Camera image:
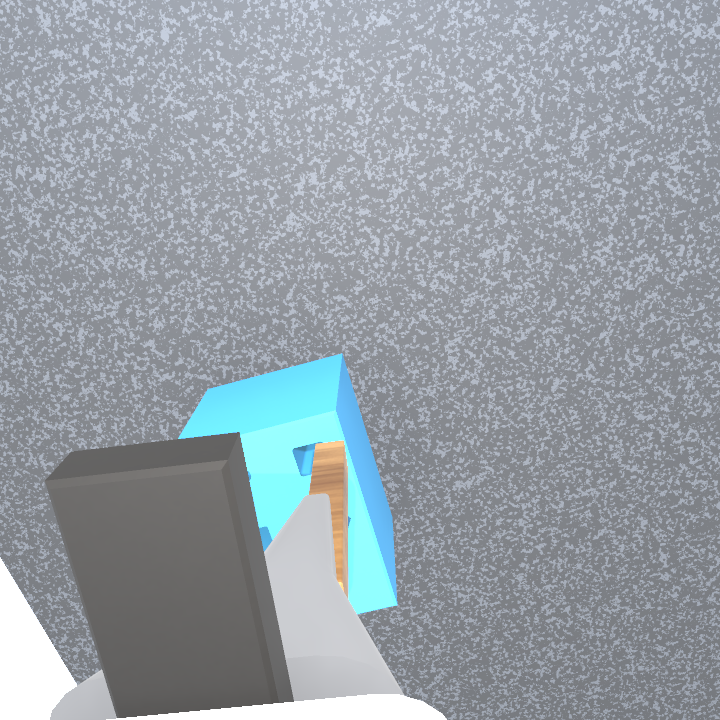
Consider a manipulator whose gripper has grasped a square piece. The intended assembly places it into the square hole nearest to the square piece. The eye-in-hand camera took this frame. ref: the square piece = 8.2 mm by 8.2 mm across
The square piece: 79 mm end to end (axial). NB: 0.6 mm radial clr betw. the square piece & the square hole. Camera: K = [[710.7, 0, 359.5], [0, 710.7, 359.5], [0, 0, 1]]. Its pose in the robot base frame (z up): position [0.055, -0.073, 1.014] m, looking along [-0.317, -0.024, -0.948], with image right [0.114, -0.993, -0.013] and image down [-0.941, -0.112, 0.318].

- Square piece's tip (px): x=331, y=455
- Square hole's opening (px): x=311, y=459
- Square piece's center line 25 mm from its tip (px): x=329, y=488
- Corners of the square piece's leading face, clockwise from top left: x=315, y=443, x=344, y=439, x=347, y=466, x=319, y=470
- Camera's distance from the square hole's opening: 20.7 cm
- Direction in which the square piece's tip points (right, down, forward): [-0.02, -0.20, 0.98]
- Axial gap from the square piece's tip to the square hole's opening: 2 mm
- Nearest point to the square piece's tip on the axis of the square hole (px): x=311, y=461
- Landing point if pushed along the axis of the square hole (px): x=331, y=452
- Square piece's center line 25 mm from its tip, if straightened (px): x=326, y=499

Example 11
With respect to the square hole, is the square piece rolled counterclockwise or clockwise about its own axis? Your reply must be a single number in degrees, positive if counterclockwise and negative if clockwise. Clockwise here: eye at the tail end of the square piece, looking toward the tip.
-8

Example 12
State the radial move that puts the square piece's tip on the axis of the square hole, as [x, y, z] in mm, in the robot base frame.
[-2.8, 5.6, 0.0]

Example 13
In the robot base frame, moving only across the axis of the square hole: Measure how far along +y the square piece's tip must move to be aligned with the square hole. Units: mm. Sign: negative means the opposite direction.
6

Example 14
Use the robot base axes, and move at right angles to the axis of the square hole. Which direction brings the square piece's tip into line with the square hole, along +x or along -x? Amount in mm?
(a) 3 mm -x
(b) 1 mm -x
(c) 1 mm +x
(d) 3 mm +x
a

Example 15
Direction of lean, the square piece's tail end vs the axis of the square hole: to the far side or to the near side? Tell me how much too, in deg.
Near side, 7 deg

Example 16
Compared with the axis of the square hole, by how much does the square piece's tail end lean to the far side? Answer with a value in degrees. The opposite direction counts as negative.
-7

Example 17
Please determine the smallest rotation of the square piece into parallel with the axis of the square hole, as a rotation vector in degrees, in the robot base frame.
[-1, -7, 0]

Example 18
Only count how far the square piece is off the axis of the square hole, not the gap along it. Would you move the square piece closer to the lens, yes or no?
No

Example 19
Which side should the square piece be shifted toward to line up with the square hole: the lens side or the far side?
the far side

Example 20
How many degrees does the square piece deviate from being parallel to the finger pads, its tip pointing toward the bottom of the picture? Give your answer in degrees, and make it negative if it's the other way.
6
